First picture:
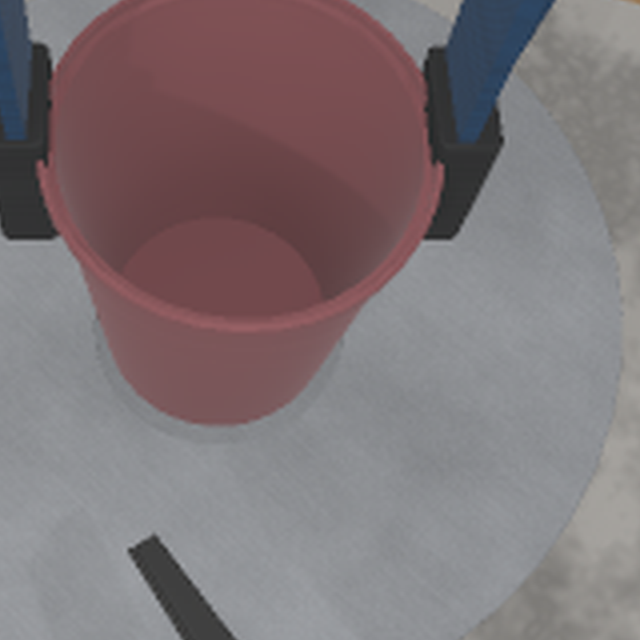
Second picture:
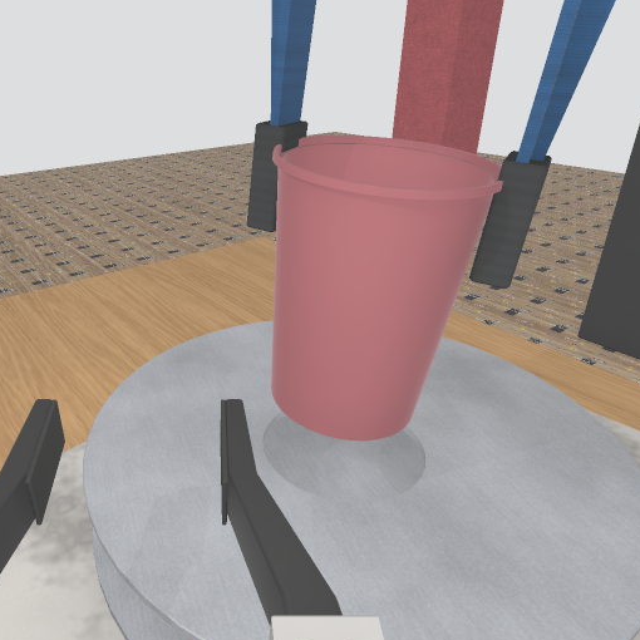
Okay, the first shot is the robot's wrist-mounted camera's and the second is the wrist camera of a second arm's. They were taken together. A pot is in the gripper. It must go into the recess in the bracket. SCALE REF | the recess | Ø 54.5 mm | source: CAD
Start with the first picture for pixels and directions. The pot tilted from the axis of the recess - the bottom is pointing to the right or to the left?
left
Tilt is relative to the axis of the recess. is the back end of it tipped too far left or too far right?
right
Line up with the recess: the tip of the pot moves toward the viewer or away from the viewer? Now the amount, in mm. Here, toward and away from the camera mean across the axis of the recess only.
8.4 mm away
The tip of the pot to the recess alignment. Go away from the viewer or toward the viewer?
away
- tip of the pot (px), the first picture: (217, 317)
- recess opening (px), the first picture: (219, 322)
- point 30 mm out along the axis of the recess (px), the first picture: (213, 269)
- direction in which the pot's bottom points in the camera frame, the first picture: [0.00, 0.40, 0.92]
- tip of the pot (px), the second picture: (340, 393)
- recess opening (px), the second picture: (342, 444)
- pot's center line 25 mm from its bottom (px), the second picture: (354, 324)
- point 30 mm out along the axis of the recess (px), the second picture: (349, 370)
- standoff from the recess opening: 26.0 mm
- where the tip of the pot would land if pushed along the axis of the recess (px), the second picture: (334, 459)
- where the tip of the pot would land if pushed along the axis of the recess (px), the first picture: (222, 359)
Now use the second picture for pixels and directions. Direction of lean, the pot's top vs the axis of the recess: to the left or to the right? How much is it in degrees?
4° right
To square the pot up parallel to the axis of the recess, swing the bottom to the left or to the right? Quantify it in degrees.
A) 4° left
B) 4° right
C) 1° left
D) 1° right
B
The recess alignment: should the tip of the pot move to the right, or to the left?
right
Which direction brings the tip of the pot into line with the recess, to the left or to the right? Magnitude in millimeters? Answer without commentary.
1.9 mm right
